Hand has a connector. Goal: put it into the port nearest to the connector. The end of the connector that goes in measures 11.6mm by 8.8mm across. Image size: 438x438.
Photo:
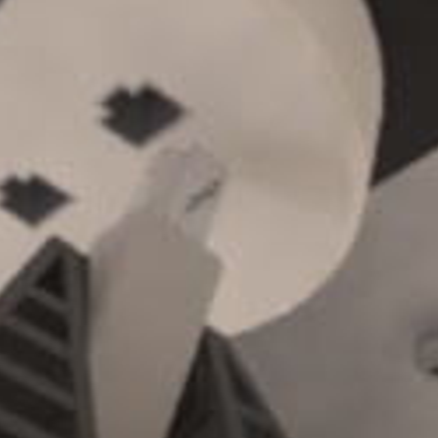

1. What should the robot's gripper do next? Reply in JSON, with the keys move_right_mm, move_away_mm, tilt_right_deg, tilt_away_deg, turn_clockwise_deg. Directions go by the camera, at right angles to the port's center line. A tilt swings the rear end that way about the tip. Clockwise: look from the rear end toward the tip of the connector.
{"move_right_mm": -8.7, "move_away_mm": -0.9, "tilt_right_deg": 3, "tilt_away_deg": 1, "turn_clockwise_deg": 1}
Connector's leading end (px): [189, 171]
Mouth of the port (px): [142, 117]
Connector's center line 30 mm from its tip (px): [124, 341]
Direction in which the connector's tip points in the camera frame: [0.32, -0.68, 0.66]
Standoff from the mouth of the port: 6.0 mm
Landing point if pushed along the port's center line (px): [199, 140]
